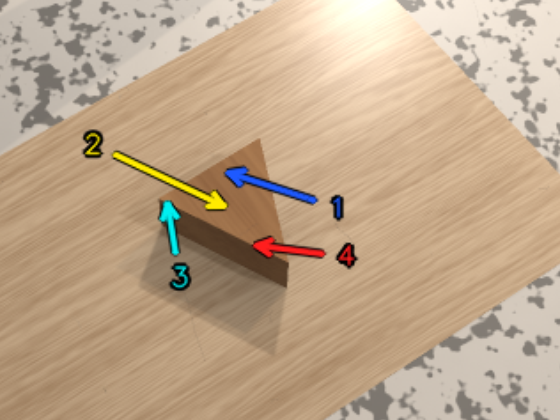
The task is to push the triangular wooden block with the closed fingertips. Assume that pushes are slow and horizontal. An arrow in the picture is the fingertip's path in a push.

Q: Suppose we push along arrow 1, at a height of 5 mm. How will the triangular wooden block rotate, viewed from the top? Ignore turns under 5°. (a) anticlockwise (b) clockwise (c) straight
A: a
